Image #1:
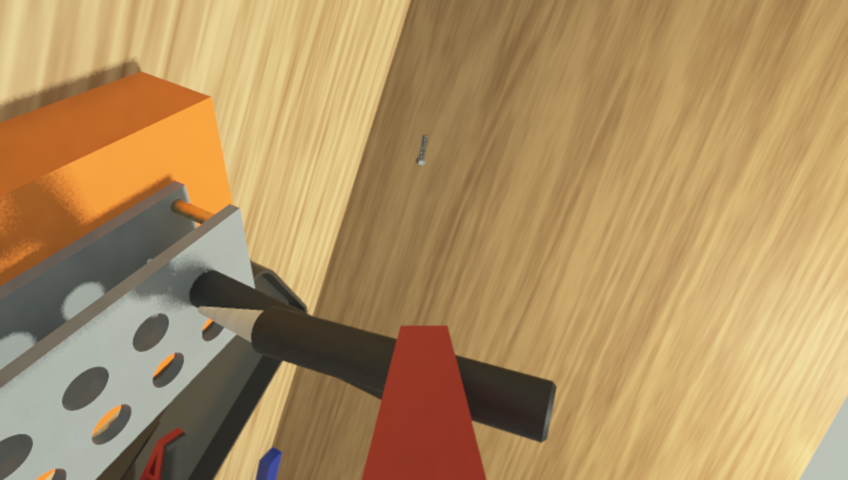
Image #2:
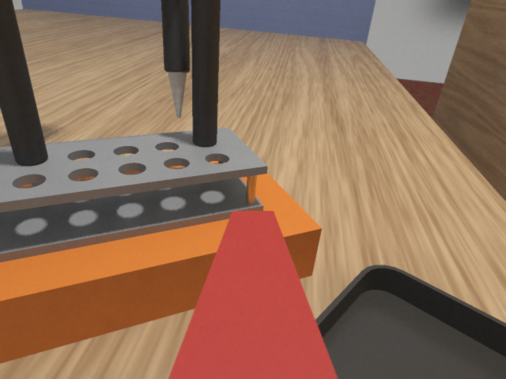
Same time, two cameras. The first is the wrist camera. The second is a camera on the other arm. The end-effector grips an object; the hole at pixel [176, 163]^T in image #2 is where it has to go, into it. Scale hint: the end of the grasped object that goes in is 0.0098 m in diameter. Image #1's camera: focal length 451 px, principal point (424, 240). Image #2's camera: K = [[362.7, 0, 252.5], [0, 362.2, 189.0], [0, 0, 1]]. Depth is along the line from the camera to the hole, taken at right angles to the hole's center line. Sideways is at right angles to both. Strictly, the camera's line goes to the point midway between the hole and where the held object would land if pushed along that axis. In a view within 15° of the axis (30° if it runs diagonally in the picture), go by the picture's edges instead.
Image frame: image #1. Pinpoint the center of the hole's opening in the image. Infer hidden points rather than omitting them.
(168, 369)
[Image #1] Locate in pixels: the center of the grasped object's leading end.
(200, 309)
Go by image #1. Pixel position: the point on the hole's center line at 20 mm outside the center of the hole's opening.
(217, 396)
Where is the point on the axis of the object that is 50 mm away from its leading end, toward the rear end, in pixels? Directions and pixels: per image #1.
(350, 353)
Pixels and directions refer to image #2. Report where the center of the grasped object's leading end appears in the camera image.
(178, 117)
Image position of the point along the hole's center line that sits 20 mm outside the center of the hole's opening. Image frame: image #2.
(175, 123)
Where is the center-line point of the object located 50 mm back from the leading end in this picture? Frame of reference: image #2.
(175, 15)
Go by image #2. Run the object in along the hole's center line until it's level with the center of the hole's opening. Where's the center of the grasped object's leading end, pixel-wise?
(179, 138)
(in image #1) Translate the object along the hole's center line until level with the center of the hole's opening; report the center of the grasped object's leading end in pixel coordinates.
(168, 293)
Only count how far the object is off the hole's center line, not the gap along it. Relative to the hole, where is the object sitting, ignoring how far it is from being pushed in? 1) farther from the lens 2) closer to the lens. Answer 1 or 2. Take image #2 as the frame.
1
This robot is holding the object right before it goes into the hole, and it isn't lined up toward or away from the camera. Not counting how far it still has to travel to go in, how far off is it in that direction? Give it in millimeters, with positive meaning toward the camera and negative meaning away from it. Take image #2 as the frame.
-30.6 mm
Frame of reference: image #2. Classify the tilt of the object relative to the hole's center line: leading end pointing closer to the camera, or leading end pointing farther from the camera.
Closer
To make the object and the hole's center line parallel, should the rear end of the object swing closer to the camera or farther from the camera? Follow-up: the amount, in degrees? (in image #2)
Closer, 12.3 deg
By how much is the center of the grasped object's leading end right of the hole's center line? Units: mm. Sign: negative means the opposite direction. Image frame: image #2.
+1.8
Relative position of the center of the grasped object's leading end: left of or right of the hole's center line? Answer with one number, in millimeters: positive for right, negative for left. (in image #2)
+1.8
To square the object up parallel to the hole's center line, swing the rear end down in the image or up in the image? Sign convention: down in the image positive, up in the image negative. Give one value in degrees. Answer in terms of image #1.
+6.9
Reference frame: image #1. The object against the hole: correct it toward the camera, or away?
away
